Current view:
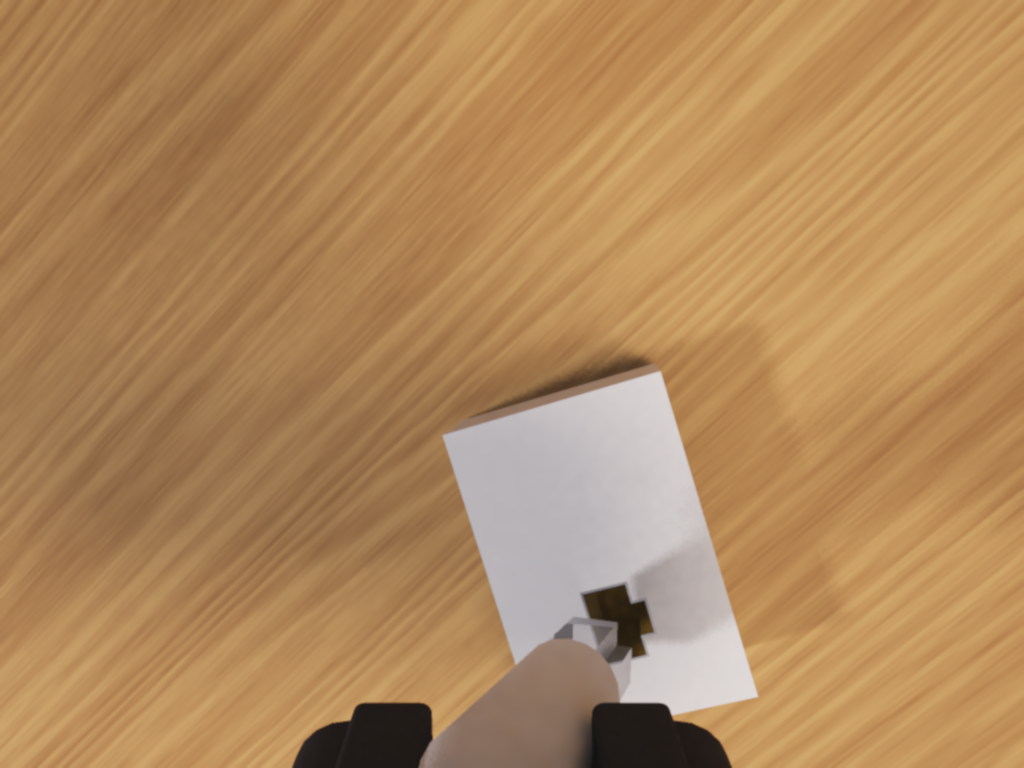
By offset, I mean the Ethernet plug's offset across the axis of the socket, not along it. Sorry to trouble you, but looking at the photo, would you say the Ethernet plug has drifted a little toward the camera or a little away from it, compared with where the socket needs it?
away

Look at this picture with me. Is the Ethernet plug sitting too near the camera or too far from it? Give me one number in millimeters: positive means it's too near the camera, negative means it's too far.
-1.4 mm

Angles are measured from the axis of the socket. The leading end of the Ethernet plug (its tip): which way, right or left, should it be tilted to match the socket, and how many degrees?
Left, 11°

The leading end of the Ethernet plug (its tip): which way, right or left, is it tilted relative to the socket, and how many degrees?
Right, 11°

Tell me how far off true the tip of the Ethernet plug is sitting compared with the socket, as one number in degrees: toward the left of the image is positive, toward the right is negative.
-11°

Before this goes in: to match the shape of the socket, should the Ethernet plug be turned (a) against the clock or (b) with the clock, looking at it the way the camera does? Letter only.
a

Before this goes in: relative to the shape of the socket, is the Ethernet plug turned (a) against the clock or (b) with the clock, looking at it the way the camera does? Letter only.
b

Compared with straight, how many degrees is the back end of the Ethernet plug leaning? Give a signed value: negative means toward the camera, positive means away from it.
-10°

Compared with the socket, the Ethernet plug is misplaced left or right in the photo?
Left

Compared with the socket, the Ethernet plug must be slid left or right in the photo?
Right
